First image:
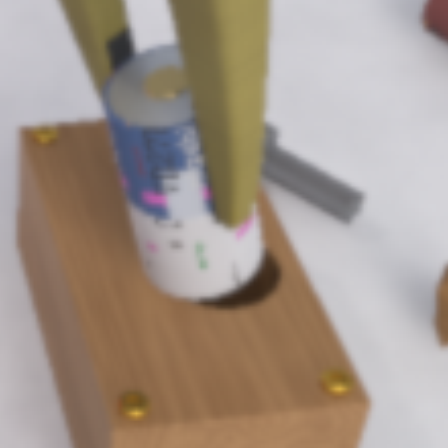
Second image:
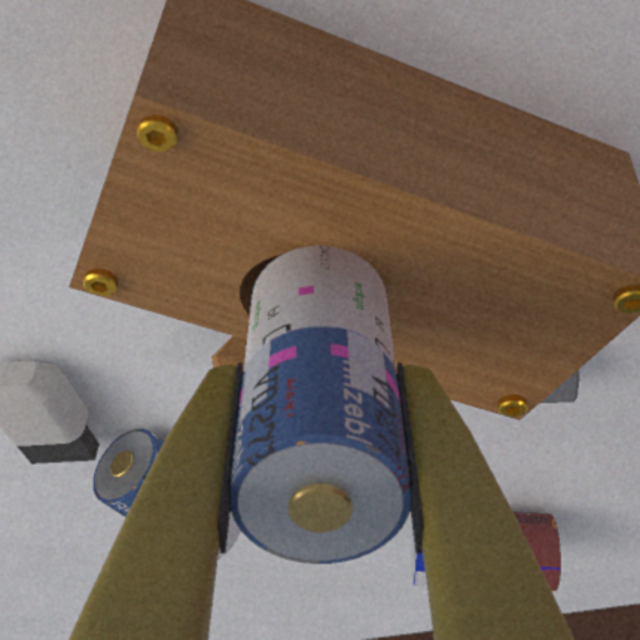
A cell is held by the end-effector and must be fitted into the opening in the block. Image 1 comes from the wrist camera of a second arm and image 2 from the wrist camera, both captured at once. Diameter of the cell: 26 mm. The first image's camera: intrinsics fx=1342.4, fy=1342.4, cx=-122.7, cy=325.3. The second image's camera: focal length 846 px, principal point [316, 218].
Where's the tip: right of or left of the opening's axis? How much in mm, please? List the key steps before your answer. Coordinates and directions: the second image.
Tip at [319, 302], opening at [306, 298]
Gap along the axis ≈ 3.5 mm
Pushed straight in, it lands at [320, 288]
Its miss has a component of 13.3 px right
Scale that way ≈ 5.06 px/mm
Offset = 13.3 / 5.06 = 2.6 mm
Answer: right, 2.6 mm
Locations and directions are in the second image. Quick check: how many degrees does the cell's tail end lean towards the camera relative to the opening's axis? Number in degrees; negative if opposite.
16
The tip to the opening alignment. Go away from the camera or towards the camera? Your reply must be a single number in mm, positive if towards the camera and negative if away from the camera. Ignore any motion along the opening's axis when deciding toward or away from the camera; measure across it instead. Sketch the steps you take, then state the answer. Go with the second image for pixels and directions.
The second image: tip at [319, 302], opening at [306, 298]
The first image: tip at [202, 254], opening at [219, 268]
Let g be the gap along the axis, d the offset away from the second image's camera, and s the offset to the right in the second image
s ≈ 2.6 mm
In the second image it looks 0.6 mm out along the axis: 0.77 g + 0.64 d - 0.01 s = 0.6
In the first image it looks -4.2 mm across the axis (right is positive): 0.74 d - 0.68 s = -4.2
Solving: g = 3.5 mm, d = -3.3 mm
Answer: -3.3
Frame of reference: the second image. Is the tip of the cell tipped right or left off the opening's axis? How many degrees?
left, 2°
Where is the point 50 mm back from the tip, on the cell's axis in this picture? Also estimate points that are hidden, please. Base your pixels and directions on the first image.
[167, 85]
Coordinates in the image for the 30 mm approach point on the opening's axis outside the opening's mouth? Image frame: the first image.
[237, 160]
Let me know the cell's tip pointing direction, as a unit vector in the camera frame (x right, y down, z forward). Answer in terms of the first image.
[0.31, 0.63, 0.72]
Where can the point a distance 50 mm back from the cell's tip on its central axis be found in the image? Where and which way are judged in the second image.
[320, 504]
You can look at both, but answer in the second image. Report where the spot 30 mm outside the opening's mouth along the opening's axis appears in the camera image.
[295, 431]
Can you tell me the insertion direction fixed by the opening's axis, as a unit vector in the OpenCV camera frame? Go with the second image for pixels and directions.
[0.05, -0.70, 0.71]
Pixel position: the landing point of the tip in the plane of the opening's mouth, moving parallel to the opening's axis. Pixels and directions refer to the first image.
[200, 266]
